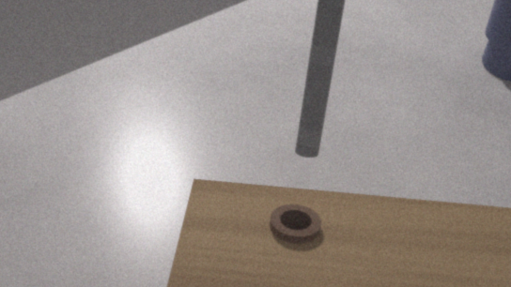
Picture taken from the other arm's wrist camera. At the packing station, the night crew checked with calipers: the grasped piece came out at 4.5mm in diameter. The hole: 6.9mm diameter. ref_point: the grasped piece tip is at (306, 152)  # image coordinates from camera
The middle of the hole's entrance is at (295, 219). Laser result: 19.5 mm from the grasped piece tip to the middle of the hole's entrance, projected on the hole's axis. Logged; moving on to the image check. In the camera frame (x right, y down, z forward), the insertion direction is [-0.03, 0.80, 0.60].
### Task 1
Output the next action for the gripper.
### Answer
Swing the grasped piece's rear end 9 degrees towards the camera, pivoting on its tip. Move the grasped piece 3.6 mm away from the camera. Then push it straight in.
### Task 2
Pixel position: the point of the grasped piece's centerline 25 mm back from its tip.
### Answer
(328, 19)
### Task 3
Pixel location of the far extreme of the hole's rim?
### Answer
(297, 210)
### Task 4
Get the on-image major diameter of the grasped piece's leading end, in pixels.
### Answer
24 px
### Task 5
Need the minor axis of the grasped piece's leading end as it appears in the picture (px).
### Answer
9 px
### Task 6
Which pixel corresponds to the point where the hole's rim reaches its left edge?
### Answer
(279, 217)
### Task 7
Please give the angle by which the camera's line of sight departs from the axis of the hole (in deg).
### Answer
51 degrees
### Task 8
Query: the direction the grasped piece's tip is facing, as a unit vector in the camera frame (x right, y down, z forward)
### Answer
[-0.07, 0.87, 0.48]
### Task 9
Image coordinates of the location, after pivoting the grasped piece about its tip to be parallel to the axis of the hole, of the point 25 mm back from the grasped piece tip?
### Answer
(325, 25)
